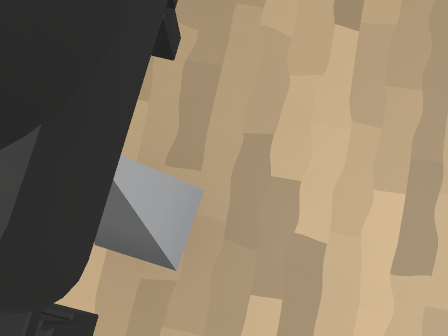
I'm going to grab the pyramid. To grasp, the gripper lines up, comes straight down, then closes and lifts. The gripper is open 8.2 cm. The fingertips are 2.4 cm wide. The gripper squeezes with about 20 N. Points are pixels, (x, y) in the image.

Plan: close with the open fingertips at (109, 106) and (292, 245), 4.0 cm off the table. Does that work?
No
